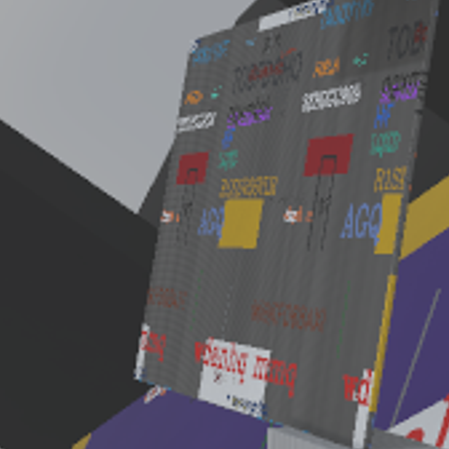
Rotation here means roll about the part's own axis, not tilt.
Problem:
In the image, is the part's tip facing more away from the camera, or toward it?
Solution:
away
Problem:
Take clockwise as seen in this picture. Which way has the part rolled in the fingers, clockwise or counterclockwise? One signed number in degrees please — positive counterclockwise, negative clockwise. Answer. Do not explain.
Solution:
-9
